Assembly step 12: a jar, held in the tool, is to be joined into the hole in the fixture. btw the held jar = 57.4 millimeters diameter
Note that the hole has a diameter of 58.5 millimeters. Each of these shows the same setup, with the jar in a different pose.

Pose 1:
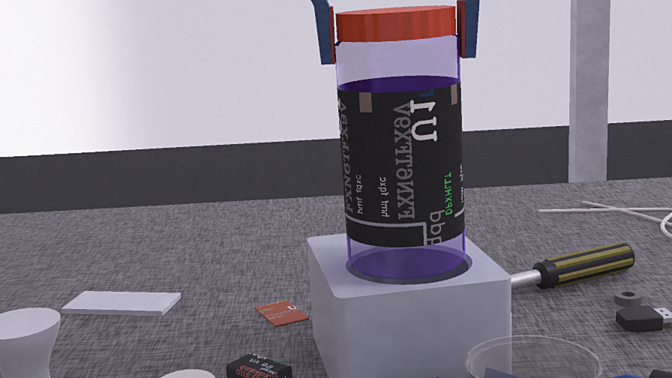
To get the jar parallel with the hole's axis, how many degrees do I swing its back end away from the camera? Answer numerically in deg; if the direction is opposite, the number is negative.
+1
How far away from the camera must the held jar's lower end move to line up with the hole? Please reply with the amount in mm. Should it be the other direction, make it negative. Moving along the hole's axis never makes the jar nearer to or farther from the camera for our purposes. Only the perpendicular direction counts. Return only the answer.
+2.5

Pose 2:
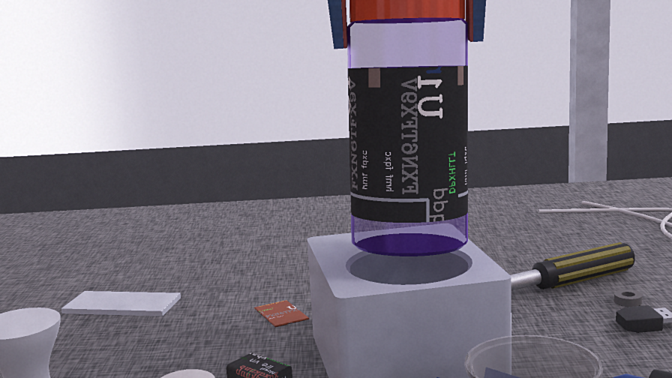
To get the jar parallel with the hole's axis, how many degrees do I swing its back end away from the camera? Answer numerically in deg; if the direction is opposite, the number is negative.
-5
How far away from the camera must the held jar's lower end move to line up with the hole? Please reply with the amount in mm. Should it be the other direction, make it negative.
-3.4

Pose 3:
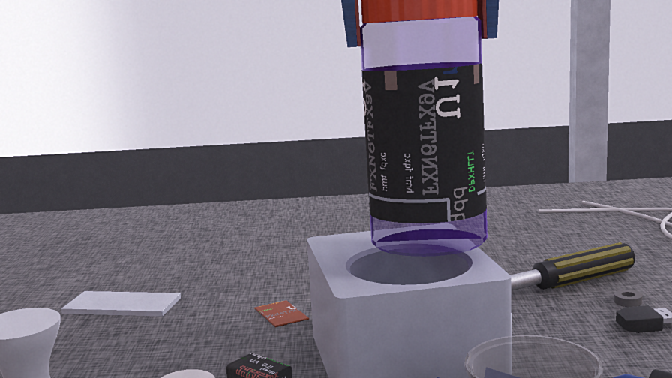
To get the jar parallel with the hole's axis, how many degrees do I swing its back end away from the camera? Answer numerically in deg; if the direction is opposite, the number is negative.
-3
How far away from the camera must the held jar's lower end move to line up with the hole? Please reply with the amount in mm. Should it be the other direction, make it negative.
-6.9

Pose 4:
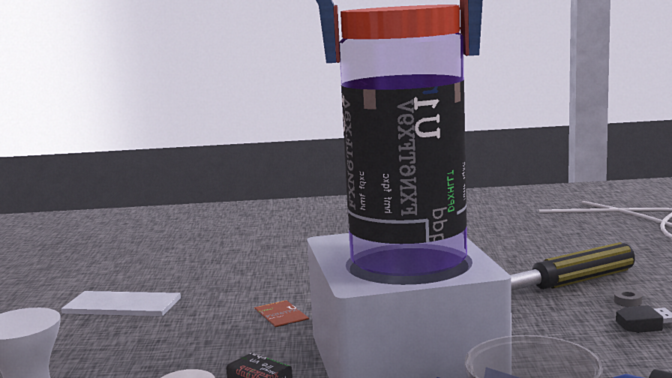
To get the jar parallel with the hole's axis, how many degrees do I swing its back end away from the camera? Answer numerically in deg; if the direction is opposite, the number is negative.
0
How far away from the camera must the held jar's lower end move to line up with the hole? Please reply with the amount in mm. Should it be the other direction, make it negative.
0.0

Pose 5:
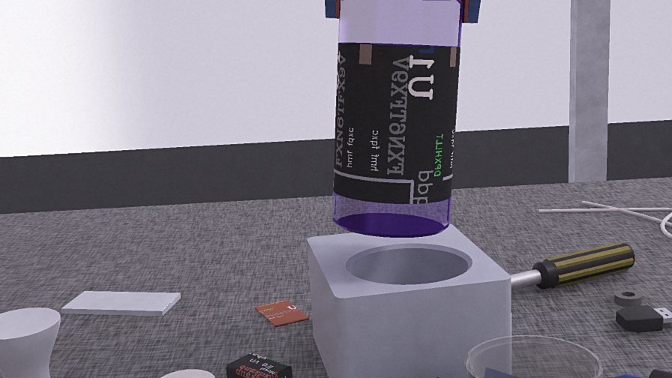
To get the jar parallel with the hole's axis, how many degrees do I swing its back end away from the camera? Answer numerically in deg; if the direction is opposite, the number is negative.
-3
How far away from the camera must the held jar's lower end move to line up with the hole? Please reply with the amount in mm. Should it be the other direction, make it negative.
-0.6

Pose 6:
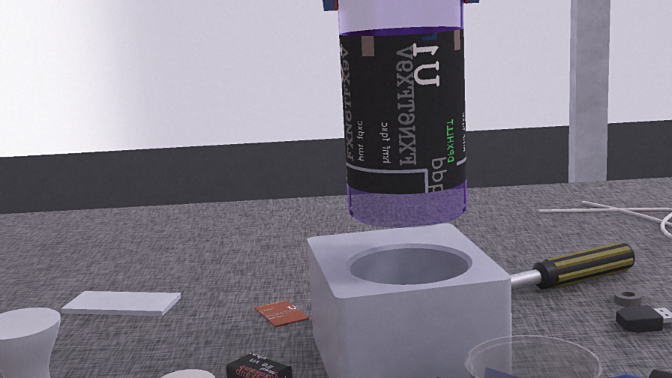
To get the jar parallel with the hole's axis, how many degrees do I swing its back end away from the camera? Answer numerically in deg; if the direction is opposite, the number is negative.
0
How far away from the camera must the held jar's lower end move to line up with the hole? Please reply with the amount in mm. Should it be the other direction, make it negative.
-0.1

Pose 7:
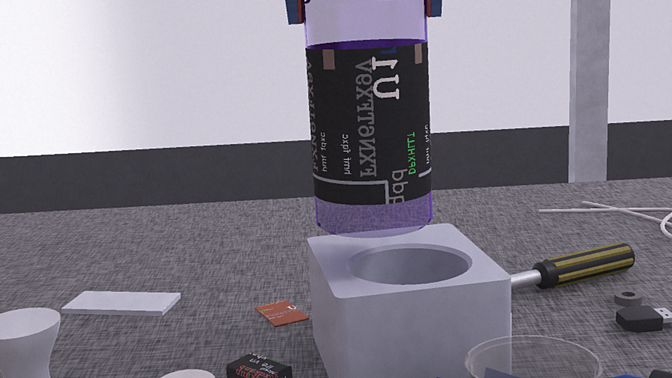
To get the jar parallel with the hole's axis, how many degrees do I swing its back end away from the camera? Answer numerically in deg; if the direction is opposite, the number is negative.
0
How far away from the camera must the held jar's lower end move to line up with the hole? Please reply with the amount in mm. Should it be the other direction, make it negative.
-3.3

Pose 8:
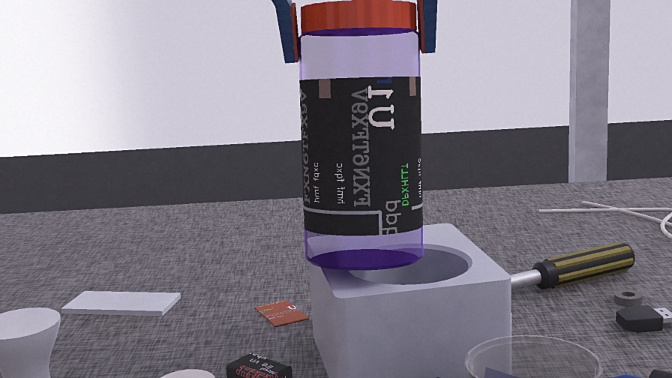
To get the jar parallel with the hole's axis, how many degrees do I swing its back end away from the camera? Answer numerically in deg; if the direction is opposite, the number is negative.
-7
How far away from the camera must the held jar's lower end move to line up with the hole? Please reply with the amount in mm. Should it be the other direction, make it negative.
+7.3
